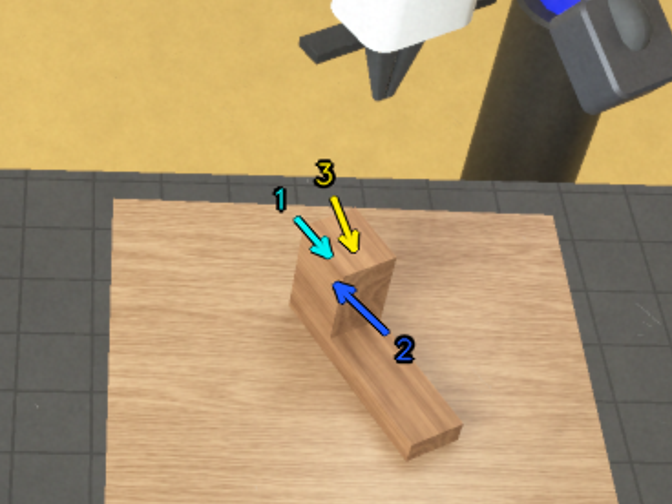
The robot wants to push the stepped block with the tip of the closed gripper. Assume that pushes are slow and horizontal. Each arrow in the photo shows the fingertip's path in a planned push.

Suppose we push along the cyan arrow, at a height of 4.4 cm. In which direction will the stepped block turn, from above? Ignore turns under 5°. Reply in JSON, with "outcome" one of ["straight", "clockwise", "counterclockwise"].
{"outcome": "straight"}
